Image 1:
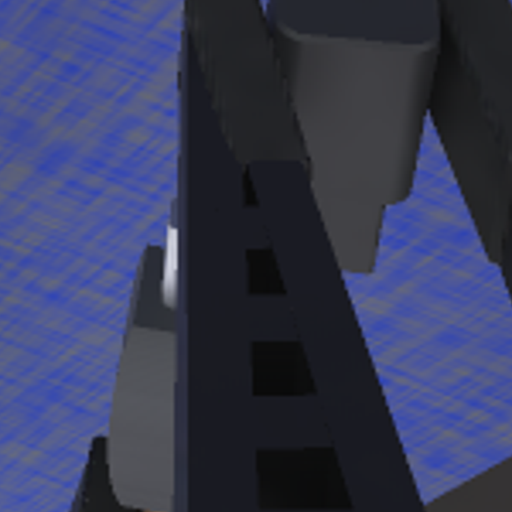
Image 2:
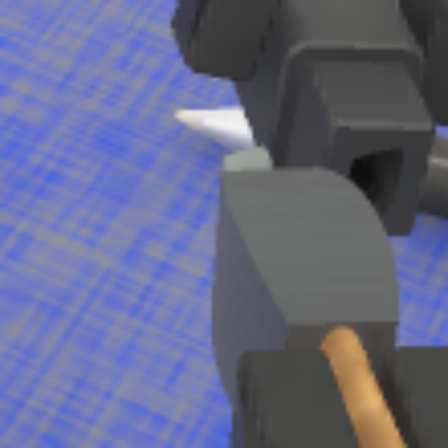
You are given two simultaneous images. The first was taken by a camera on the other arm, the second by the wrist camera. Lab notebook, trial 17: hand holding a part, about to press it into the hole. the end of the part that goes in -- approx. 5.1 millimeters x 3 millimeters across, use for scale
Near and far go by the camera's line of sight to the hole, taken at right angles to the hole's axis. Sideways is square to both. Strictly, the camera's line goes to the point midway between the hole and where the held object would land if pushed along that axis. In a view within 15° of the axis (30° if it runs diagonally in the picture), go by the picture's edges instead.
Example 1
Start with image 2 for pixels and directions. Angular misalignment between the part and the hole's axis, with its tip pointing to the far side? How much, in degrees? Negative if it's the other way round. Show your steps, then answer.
If it were straight, the part would be seen about 34° from end-on
It's seen about 29° from end-on
Its rear end leans 34 - 29 = 5° to the near side, so its tip points to the far side
So: 5

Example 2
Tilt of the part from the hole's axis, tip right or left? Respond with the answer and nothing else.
Left

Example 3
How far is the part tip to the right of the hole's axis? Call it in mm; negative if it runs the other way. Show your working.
Tip at (242, 176), hole at (373, 182)
Gap along the axis ≈ 0.4 mm
Pushed straight in, it lands at (241, 173)
Its miss has a component of 119.6 px left
Scale that way ≈ 14.38 px/mm
Offset = 119.6 / 14.38 = 8.3 mm
So: -8.3

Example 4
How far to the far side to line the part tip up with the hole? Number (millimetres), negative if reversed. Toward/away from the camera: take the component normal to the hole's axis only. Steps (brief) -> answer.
Image 2: tip at (242, 176), hole at (373, 182)
Image 1: tip at (189, 214), hole at (318, 222)
Let g be the gap along the axis, d the offset away from image 2's camera, and s the offset to the right in image 2
s ≈ -8.3 mm
In image 2 it looks -3.8 mm out along the axis: 0.58 g + 0.81 d + 0.03 s = -3.8
In image 1 it looks 1.3 mm out along the axis: 0.68 g - 0.69 d + 0.25 s = 1.3
Solving: g = 0.3 mm, d = -4.6 mm
So: 4.6

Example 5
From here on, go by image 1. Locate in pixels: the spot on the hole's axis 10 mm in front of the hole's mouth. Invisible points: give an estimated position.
(305, 310)

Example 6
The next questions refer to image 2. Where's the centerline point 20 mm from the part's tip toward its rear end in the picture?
(305, 318)

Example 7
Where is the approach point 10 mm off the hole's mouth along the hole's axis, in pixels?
(407, 261)

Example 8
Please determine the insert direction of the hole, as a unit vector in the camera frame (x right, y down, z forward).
[0.01, -0.51, 0.86]

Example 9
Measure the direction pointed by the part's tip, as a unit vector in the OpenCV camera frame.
[0.00, -0.43, 0.90]

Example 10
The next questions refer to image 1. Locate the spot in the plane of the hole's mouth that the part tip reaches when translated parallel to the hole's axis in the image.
(189, 210)
